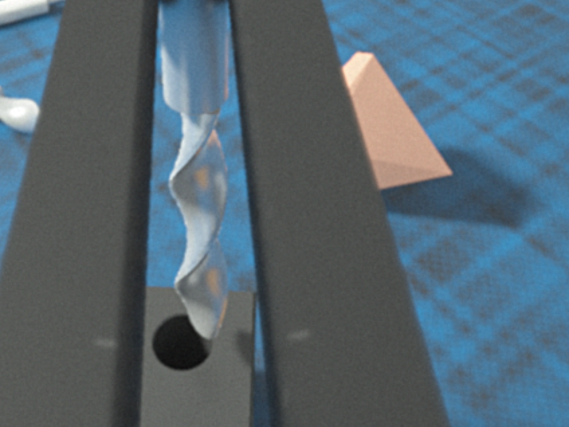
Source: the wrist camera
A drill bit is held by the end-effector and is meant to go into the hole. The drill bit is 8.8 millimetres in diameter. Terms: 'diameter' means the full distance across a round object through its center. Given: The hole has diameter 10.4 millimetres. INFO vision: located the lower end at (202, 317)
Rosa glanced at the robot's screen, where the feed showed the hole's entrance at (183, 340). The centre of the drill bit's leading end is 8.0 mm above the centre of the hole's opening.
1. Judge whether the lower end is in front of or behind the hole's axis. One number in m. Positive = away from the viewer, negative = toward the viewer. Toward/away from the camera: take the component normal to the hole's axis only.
-0.0014
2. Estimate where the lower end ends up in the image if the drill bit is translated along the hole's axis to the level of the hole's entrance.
(203, 347)
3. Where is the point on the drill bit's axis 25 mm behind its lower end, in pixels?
(199, 209)
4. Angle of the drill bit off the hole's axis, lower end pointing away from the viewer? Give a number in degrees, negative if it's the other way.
0
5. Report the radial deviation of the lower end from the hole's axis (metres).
0.0036
